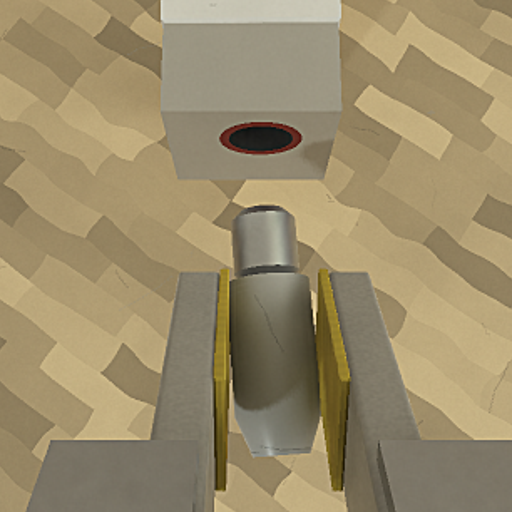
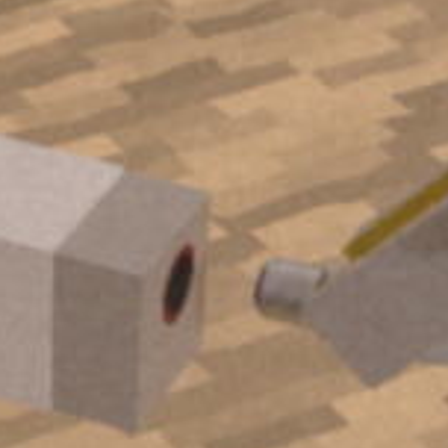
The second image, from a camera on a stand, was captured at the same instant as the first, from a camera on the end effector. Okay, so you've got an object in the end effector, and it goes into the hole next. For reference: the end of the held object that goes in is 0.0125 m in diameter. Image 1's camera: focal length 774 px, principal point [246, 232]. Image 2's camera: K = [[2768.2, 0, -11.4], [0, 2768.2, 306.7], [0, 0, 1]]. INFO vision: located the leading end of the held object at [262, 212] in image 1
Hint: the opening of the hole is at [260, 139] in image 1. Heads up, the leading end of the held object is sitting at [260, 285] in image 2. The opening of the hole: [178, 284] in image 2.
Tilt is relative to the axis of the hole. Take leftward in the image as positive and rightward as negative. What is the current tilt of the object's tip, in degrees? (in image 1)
4°
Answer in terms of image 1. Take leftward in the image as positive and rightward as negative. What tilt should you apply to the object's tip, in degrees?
-4°
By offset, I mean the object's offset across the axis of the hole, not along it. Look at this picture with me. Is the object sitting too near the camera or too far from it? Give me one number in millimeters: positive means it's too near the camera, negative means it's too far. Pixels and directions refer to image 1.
+4.7 mm
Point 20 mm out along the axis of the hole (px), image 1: [261, 232]
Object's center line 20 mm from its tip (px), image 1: [270, 313]
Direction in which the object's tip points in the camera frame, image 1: [-0.07, -0.96, 0.28]
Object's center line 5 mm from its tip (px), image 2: [284, 291]
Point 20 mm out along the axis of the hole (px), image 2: [271, 309]
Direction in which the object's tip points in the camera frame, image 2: [-0.93, -0.21, 0.31]
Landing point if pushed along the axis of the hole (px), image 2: [179, 264]
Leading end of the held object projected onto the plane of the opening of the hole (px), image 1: [261, 129]
